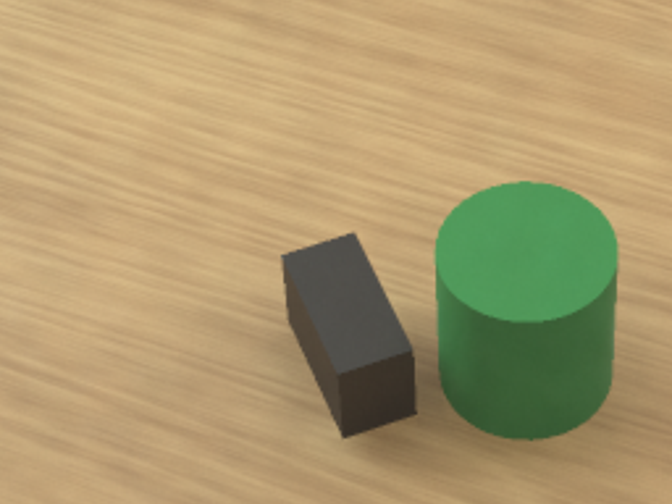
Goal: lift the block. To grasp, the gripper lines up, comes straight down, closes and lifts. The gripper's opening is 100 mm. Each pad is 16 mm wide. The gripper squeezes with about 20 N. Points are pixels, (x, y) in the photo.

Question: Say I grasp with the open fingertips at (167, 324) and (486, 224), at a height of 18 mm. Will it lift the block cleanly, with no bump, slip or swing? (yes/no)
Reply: yes
